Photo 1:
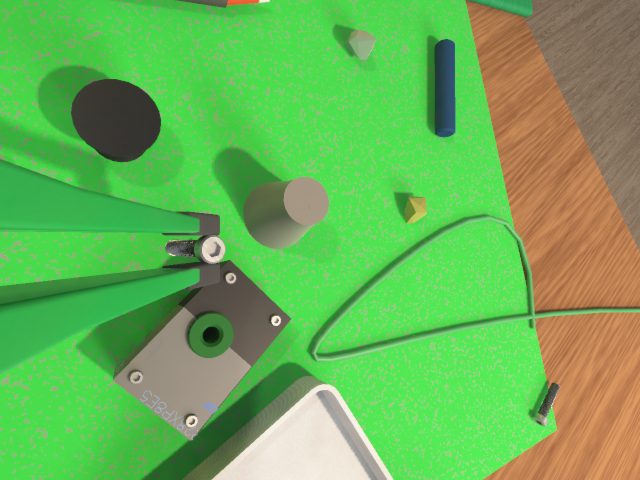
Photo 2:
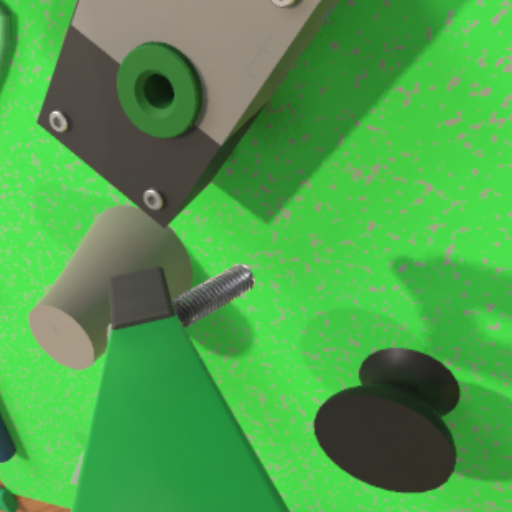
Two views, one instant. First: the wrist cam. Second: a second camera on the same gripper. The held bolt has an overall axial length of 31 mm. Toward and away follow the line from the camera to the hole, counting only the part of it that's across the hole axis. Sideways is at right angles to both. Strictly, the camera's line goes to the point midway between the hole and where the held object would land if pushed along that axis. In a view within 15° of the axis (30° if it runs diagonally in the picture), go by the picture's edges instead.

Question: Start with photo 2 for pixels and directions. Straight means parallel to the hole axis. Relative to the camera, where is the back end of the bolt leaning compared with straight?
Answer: Away from the camera

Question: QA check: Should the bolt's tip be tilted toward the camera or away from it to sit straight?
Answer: The tip should be tilted 12° away from the camera.

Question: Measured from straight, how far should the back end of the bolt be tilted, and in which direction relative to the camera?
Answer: 12°, toward the camera

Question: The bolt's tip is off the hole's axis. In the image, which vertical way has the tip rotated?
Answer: Down

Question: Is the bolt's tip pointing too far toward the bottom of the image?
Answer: Yes

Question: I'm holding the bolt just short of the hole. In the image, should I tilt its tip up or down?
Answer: Up

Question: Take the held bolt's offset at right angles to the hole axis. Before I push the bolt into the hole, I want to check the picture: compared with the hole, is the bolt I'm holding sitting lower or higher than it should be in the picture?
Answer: lower
